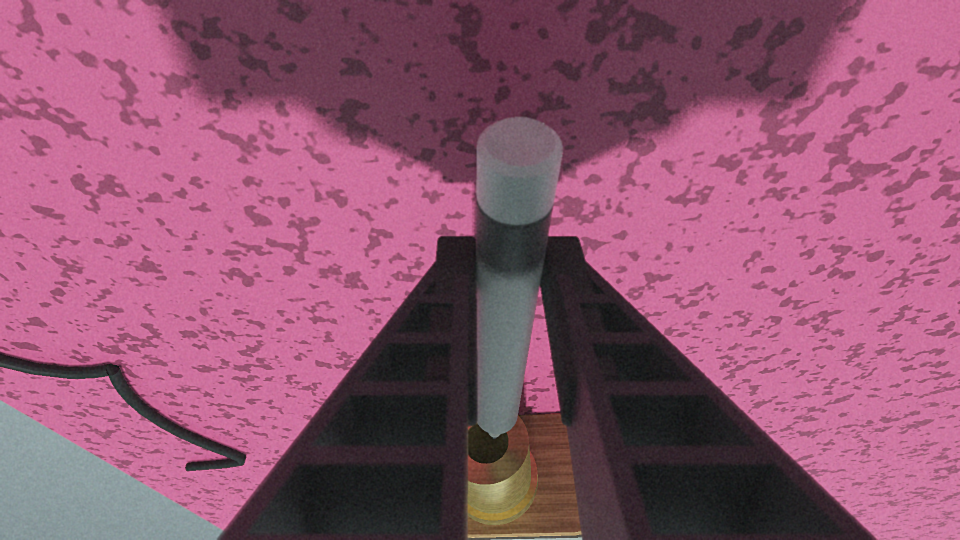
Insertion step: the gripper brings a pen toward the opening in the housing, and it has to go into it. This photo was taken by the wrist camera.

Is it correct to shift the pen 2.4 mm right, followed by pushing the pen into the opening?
Not yet. That move goes the wrong way. Tilt the pen's rear end 5° left and 4° farther from the camera, pivoting on its leading end. Shift the pen 2.4 mm left. Then slide it straight in.
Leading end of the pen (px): (494, 437)
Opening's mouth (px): (486, 441)
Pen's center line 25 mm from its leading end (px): (497, 402)
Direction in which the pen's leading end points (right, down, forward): [0.00, 0.57, 0.82]
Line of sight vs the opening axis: 22°
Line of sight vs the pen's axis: 19°
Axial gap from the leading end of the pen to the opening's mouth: 1.3 mm
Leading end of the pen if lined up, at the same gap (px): (485, 439)
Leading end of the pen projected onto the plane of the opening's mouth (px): (494, 439)
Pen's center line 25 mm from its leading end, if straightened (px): (486, 397)
